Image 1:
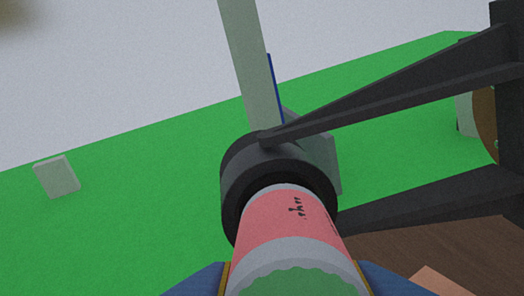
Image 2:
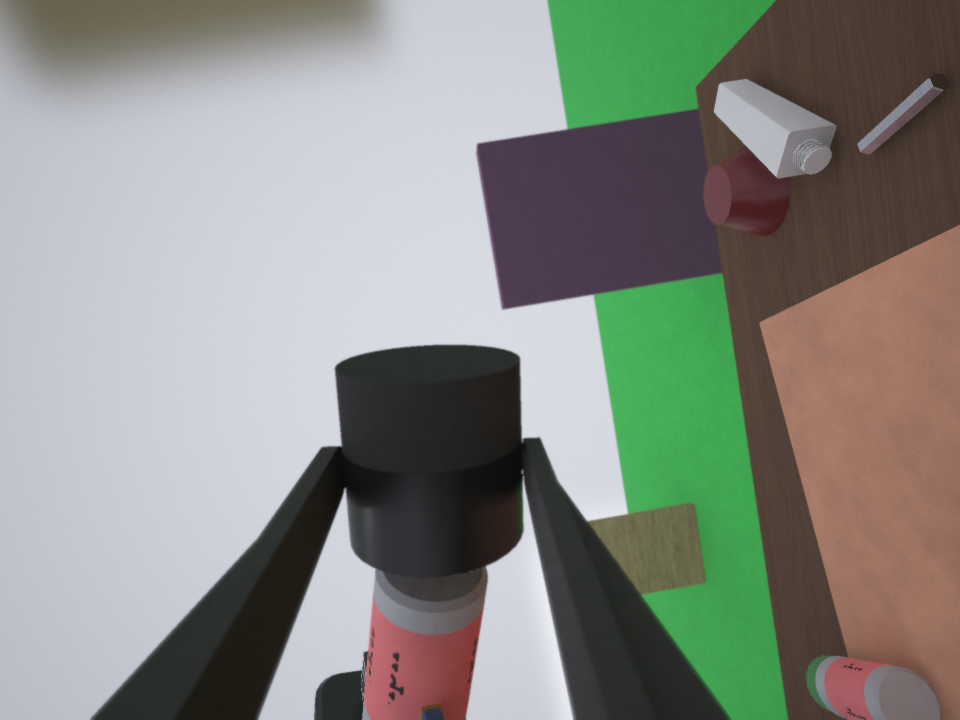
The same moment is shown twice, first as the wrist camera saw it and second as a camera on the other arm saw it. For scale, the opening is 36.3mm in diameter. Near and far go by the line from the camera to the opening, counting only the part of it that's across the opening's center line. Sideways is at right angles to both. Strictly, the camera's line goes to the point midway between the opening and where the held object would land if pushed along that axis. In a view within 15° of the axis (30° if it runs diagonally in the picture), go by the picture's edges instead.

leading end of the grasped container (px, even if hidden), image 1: (284, 224)
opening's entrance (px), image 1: (280, 214)
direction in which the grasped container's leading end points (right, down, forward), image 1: [0.01, -0.16, 0.99]
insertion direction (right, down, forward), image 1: [-0.13, -0.28, 0.95]
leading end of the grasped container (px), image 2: (433, 565)
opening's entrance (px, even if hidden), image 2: (437, 528)
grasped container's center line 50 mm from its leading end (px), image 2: (417, 690)
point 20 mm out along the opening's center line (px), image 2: (441, 587)
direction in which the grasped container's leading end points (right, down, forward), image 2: [0.13, -0.95, -0.30]
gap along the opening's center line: 12.6 mm
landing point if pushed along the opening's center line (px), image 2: (430, 527)
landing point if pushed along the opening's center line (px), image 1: (278, 210)

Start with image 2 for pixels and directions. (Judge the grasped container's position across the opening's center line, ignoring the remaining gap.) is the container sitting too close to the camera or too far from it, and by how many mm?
too far from the camera, 0.7 mm

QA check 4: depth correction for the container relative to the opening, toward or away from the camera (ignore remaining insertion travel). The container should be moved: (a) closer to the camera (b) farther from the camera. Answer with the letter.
a

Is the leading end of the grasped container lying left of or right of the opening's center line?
left

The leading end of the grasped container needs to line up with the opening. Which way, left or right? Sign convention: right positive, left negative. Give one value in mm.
+2.1

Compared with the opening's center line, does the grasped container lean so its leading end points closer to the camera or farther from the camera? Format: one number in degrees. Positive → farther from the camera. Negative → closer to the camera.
-7

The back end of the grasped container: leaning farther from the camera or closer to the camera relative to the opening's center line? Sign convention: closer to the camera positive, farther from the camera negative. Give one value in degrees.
-7

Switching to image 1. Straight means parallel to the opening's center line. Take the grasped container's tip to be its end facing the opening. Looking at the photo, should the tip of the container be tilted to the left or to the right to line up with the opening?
To the left.

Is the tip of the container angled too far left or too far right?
Too far right
